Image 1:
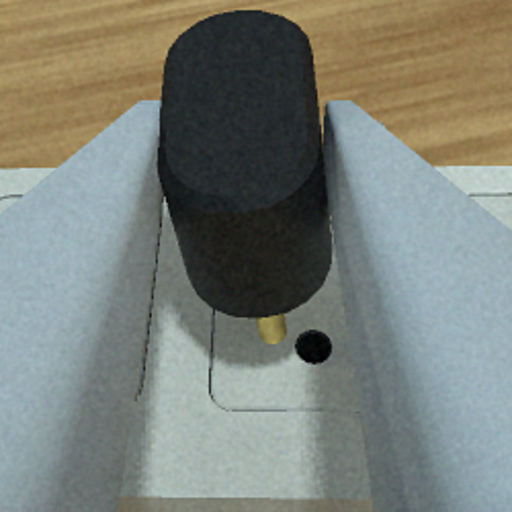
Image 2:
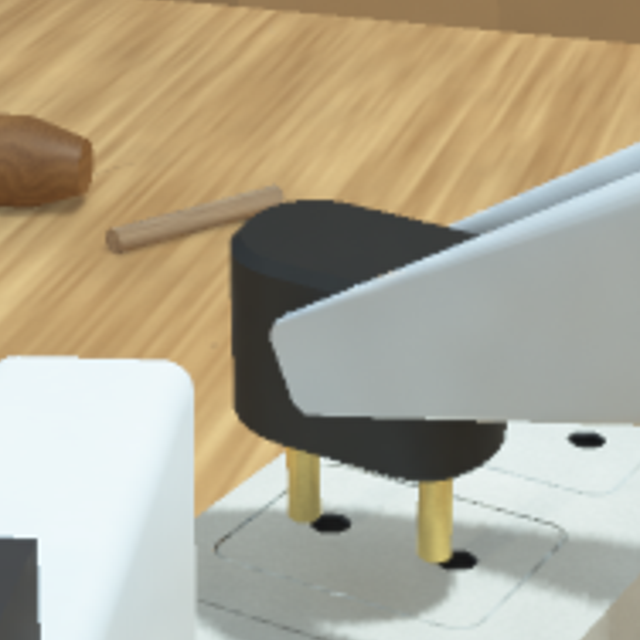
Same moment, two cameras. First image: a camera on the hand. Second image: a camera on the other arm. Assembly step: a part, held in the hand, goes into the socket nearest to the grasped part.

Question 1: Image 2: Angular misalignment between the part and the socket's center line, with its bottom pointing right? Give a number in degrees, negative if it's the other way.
+1

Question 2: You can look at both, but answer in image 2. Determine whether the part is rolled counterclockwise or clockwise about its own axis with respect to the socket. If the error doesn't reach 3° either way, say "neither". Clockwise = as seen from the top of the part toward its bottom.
neither

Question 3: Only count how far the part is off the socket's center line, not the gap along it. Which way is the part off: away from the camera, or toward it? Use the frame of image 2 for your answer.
toward

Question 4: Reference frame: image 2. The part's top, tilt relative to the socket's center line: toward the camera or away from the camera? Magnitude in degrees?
Toward, 5°

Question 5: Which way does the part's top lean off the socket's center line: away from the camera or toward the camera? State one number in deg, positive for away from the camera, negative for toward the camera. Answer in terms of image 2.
-5

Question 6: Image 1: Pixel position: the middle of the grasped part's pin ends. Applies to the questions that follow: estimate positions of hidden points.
(271, 276)

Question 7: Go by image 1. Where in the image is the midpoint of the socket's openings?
(311, 291)

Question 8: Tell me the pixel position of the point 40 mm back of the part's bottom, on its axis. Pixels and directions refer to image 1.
(238, 105)

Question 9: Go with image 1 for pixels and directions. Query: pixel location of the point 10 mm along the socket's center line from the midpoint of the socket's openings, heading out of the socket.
(312, 253)

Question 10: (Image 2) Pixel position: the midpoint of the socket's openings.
(392, 541)

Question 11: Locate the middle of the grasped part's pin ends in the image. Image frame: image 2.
(368, 535)

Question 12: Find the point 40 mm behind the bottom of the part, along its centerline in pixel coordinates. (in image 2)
(369, 262)

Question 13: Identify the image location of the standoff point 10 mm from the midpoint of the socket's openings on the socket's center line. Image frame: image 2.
(394, 474)

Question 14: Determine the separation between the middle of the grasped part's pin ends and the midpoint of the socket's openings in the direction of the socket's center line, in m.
0.0038 m

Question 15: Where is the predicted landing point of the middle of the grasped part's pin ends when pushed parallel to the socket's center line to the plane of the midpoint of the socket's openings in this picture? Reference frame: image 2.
(367, 561)

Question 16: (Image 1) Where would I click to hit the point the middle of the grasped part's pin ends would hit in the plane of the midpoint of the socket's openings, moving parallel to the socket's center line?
(272, 290)

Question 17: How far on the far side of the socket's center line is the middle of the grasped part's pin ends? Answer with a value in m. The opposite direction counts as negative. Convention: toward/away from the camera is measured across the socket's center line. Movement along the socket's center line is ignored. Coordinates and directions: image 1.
+0.0002

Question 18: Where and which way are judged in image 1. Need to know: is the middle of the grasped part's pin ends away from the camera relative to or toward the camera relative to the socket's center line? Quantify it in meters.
Away, 0.0002 m
